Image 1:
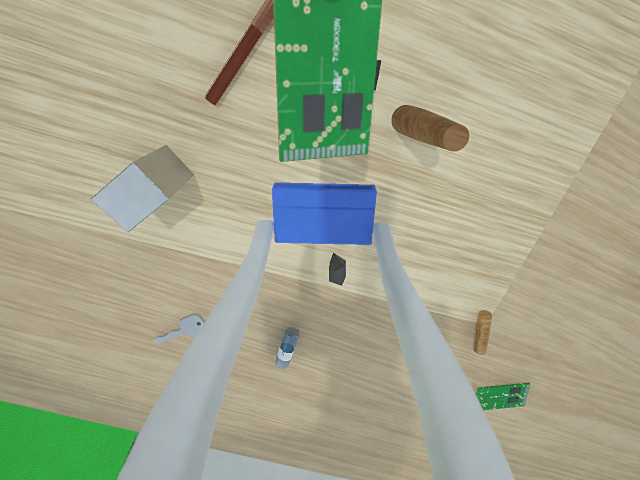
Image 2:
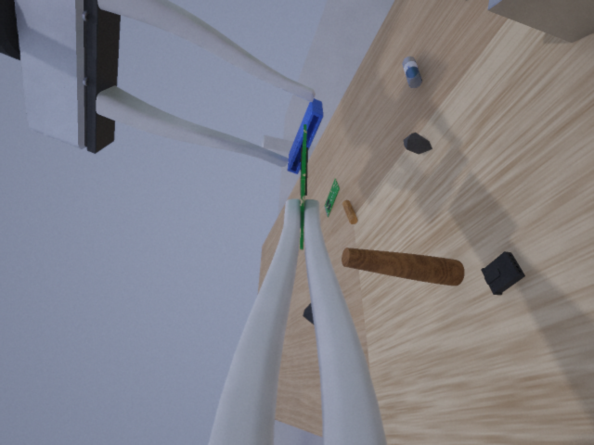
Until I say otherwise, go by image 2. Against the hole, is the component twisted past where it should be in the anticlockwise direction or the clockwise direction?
anticlockwise

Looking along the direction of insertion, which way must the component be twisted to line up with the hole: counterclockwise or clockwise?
clockwise

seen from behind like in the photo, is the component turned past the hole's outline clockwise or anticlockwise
anticlockwise
